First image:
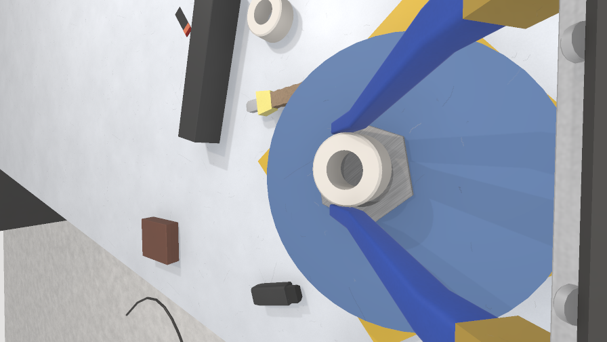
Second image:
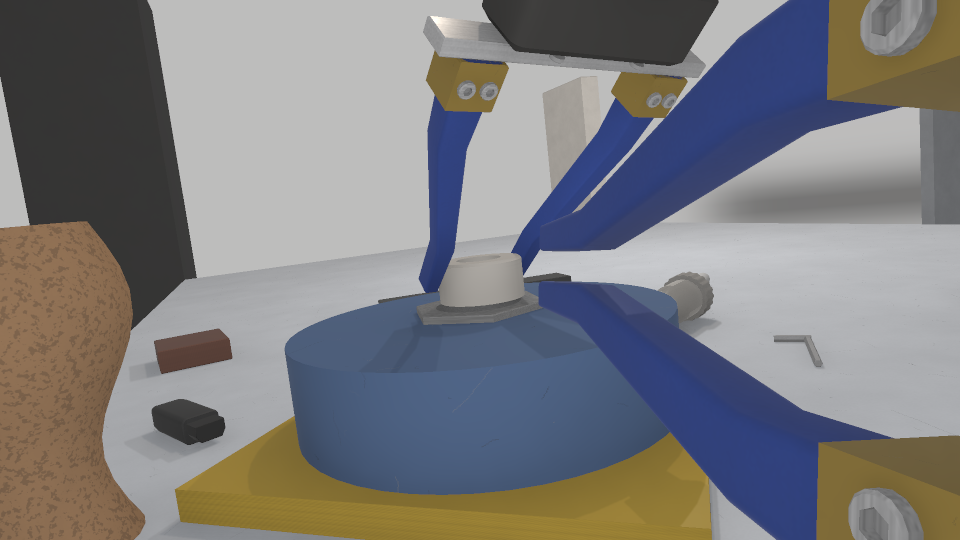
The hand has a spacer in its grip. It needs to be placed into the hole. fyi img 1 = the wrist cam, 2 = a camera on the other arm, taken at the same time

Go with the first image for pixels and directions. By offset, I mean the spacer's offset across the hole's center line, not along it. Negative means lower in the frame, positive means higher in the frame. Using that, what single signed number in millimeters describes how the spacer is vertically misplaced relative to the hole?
+2.6 mm
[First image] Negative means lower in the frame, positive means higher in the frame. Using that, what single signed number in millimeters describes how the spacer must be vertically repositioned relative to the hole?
-2.6 mm
